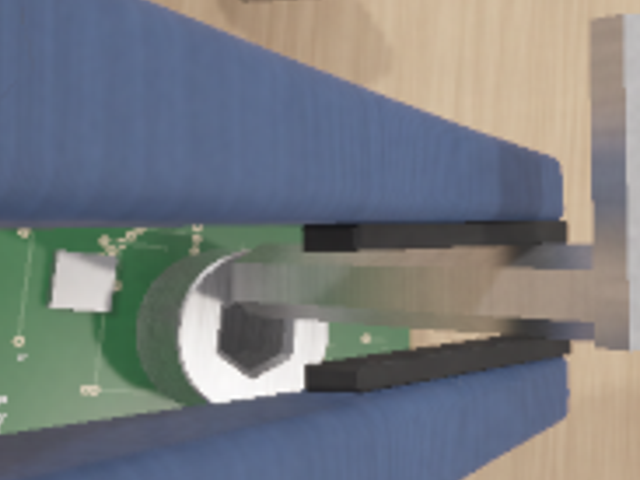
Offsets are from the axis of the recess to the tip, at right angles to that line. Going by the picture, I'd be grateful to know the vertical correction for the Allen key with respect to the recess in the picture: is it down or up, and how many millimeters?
Down, 7.0 mm
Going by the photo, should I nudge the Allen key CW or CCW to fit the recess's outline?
Nudge it 8° CW.
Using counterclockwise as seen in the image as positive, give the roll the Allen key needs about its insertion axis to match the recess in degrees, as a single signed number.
-8
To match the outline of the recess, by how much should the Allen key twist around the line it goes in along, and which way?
Clockwise, 8°.
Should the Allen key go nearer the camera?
No
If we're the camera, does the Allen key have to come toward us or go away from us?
away from us
